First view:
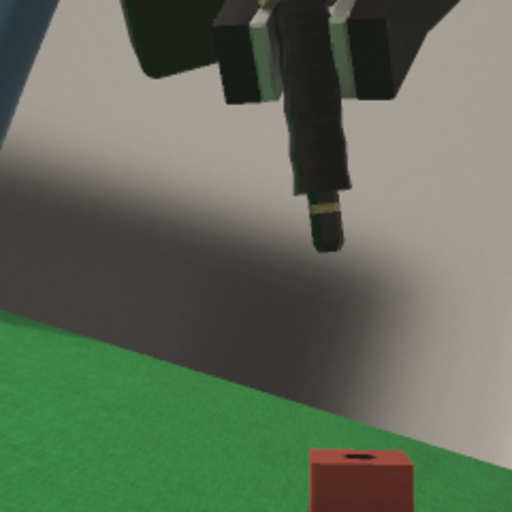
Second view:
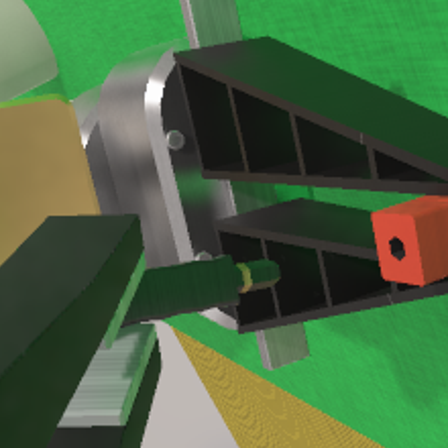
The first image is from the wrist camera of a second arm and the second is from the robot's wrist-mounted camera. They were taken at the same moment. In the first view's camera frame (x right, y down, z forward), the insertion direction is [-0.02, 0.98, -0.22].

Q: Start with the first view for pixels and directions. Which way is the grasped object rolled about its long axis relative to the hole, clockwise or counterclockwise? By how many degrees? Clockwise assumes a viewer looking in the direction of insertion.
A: Can't tell exactly from this view: probably between 5° clockwise and 24° counterclockwise. I'd look again from closer, or from another side.
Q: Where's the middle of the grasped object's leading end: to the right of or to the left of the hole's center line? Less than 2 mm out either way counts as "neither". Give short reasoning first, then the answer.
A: Tip at x=329, y=251, hole at x=359, y=456
Gap along the axis ≈ 24.5 mm
Pushed straight in, it lands at x=328, y=453
Its miss has a component of 30.8 px left
Scale that way ≈ 8.19 px/mm
Offset = 30.8 / 8.19 = 3.8 mm
Answer: left
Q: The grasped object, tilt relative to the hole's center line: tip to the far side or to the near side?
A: far side
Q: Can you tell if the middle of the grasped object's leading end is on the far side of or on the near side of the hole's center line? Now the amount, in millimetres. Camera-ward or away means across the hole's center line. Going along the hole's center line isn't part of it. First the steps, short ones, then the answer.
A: The first view: tip at x=329, y=251, hole at x=359, y=456
The second view: tip at x=275, y=271, hole at x=397, y=248
Let g be the gap along the axis, d the offset away from the first view's camera, and s the offset to the right in the first view
s ≈ -3.8 mm
In the first view it looks 24.5 mm out along the axis: 0.99 g + 0.14 d = 24.5
In the second view it looks 18.0 mm out along the axis: 0.81 g - 0.55 d + 0.2 s = 18.0
Solving: g = 24.5 mm, d = 1.9 mm
Answer: far side, 1.9 mm
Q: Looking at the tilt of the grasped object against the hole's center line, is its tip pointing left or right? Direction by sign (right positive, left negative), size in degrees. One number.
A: +7
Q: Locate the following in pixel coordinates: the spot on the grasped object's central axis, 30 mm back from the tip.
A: x=302, y=25
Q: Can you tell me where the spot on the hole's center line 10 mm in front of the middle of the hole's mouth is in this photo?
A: x=359, y=370
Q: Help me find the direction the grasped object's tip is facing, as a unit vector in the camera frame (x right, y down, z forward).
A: [0.11, 0.98, -0.17]
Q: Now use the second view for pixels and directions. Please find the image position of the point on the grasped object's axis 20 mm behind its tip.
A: x=145, y=295
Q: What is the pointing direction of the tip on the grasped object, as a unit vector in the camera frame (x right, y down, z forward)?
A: [0.83, -0.18, 0.53]
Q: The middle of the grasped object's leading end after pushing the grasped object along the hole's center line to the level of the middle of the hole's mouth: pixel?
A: x=401, y=228
